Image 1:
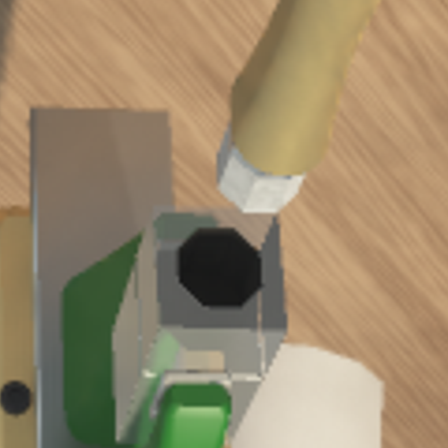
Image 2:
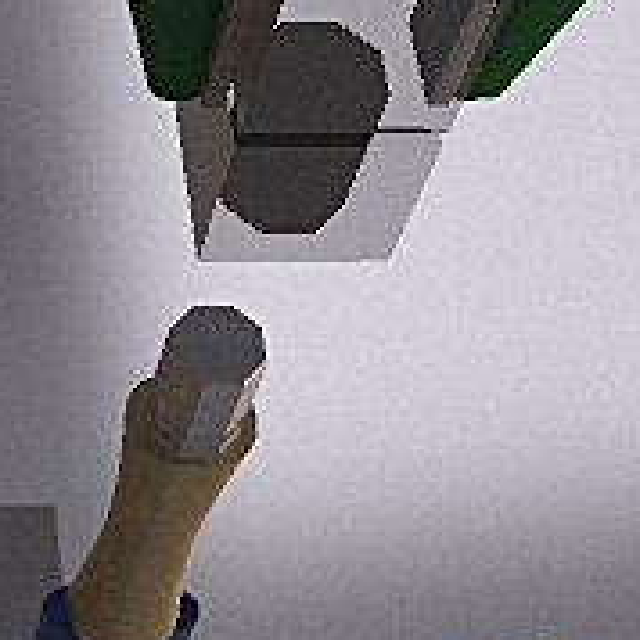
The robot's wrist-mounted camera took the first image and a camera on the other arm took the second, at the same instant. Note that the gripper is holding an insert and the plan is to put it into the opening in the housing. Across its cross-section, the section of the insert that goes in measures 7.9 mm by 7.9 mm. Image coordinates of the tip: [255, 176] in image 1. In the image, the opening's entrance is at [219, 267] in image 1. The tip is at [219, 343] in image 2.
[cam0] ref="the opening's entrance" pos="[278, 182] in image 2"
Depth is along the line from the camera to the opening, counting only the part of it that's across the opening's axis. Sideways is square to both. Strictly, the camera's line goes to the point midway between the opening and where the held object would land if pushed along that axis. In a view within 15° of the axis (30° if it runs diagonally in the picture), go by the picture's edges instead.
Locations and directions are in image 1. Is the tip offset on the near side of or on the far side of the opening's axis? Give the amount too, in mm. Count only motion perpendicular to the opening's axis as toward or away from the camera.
0 mm
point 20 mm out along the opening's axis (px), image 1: [248, 194]
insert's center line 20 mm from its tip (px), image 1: [291, 89]
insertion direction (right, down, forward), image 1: [-0.01, 0.55, 0.83]
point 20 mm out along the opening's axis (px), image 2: [228, 317]
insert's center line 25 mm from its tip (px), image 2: [170, 475]
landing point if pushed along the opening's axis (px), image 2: [278, 182]
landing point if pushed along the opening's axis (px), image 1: [219, 267]
